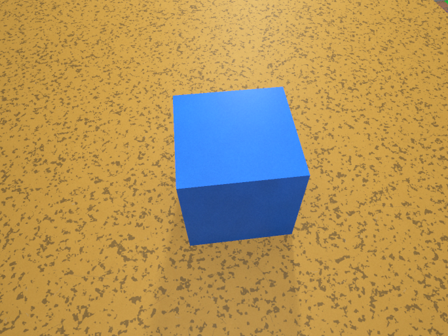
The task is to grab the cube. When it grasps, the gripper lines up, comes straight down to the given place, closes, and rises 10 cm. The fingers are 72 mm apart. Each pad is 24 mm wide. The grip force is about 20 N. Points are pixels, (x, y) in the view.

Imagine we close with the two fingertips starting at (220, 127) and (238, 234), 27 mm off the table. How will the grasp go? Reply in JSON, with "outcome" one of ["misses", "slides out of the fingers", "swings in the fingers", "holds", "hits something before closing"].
{"outcome": "holds"}
